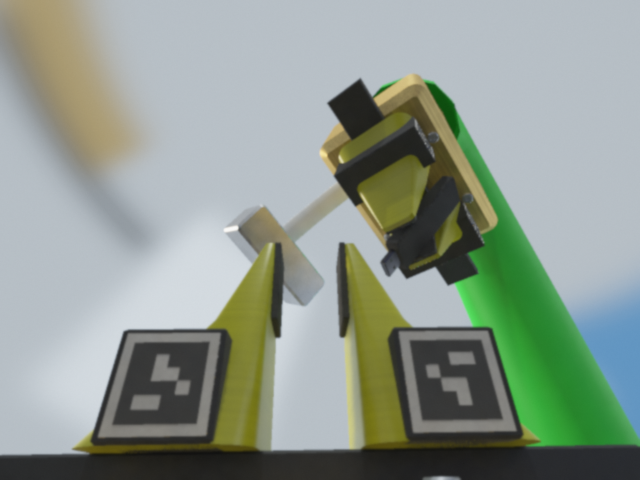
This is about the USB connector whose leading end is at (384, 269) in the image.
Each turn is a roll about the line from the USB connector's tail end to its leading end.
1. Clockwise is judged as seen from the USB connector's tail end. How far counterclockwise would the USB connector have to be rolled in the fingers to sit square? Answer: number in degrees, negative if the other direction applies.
-16.5
